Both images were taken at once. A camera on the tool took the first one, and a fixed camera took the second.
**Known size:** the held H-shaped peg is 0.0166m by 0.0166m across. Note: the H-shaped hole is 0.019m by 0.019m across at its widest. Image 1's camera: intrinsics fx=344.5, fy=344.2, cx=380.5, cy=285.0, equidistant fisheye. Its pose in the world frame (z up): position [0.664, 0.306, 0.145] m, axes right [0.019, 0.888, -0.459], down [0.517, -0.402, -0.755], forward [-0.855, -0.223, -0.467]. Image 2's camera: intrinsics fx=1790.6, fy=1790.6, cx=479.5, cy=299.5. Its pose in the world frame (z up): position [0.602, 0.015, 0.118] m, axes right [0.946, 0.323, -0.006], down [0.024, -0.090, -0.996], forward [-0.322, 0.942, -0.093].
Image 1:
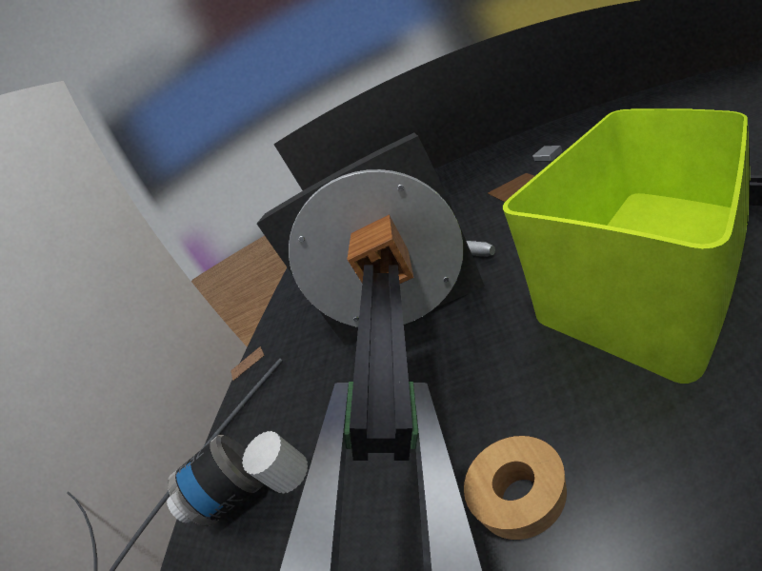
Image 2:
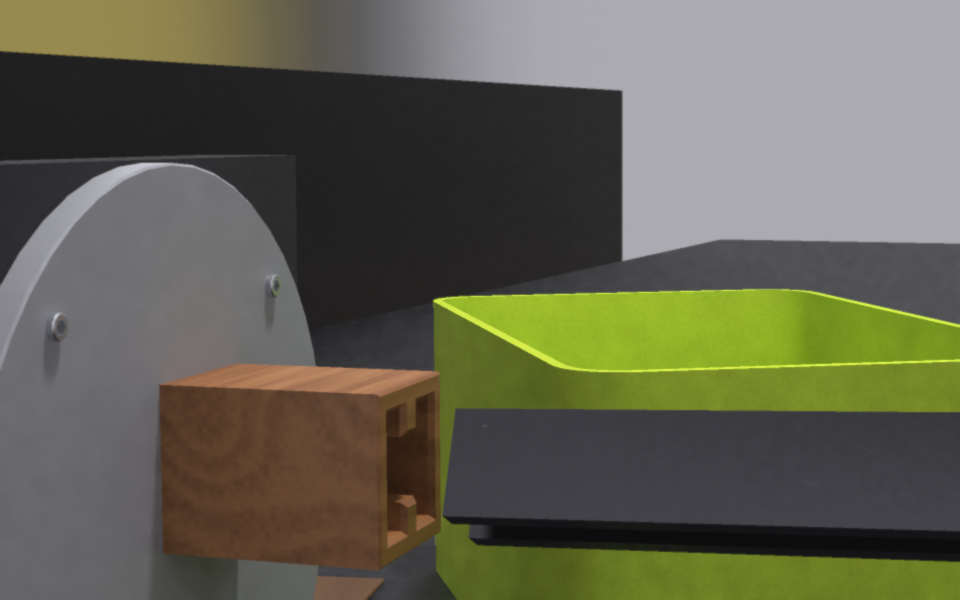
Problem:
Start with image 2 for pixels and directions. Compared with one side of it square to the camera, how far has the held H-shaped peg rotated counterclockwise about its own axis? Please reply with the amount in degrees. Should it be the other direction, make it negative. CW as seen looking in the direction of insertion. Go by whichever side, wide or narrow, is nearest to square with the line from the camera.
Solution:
-16
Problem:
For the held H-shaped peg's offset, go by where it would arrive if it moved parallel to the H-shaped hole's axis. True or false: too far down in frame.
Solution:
True
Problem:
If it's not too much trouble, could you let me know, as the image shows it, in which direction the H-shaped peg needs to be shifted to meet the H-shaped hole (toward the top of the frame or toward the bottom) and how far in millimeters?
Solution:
Toward the top of the frame, 1.2 mm
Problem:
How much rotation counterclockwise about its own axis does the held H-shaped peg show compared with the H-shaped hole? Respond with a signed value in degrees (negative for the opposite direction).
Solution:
-27
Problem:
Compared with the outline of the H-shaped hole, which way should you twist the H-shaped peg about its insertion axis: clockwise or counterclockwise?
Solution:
Twist it counterclockwise.
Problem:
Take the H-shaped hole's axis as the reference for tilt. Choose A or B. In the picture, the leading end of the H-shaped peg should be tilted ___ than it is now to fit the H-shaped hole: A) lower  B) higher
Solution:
B
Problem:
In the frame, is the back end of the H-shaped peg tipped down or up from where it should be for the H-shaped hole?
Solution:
up
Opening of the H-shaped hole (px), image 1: (381, 269)
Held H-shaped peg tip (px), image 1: (381, 279)
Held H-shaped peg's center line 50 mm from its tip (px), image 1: (381, 342)
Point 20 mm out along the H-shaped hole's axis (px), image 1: (381, 289)
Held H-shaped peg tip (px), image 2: (466, 477)
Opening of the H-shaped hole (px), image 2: (411, 467)
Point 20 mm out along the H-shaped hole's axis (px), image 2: (536, 474)
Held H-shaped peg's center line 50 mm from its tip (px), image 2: (796, 485)
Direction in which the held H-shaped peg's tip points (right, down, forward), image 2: [-0.94, 0.01, 0.33]
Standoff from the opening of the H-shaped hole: 9.2 mm
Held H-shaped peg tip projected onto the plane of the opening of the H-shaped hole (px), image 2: (410, 474)
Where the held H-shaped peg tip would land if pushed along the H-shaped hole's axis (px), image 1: (380, 271)
